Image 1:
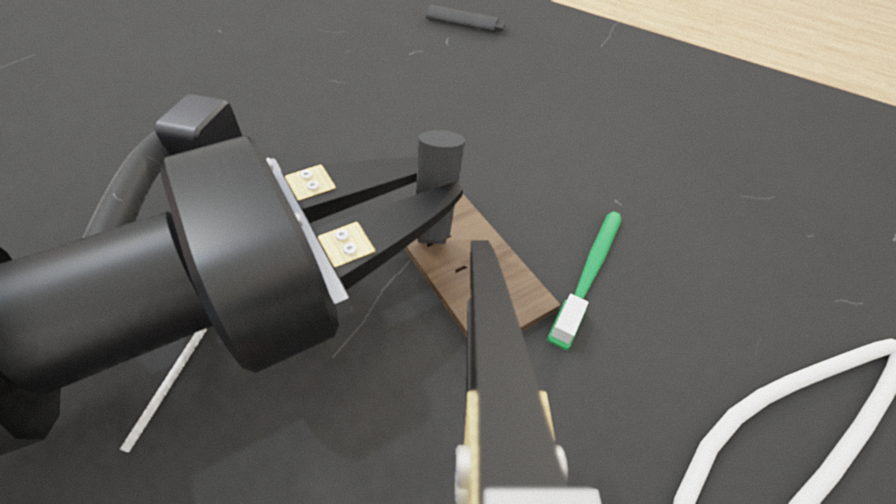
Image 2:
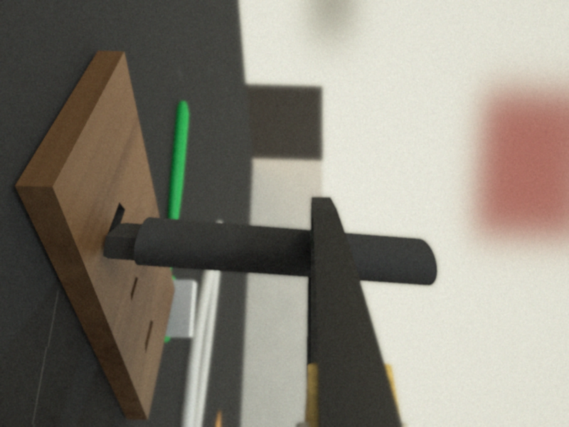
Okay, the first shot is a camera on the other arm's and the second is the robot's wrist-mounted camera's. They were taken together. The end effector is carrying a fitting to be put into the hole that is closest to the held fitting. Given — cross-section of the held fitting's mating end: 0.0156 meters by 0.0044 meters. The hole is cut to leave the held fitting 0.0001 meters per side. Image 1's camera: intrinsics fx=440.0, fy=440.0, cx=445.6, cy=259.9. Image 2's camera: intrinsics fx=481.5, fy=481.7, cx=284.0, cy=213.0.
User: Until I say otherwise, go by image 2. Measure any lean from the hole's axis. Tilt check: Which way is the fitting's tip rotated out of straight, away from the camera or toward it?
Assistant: The tip is rotated 3° toward the camera.

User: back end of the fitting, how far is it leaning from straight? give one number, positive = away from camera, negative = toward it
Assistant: +3°

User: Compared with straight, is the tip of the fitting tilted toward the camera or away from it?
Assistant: The tip is tilted 3° toward the camera.

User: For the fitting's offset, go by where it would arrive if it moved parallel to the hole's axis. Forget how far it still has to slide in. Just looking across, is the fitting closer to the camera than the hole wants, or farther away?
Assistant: closer

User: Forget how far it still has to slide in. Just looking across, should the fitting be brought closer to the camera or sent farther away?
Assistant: farther away

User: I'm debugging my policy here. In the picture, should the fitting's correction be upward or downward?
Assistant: Upward

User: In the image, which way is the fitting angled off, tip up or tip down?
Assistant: Tip up

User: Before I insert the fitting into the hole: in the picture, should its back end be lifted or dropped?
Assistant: Lifted

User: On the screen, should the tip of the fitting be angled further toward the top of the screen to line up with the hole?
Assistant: No
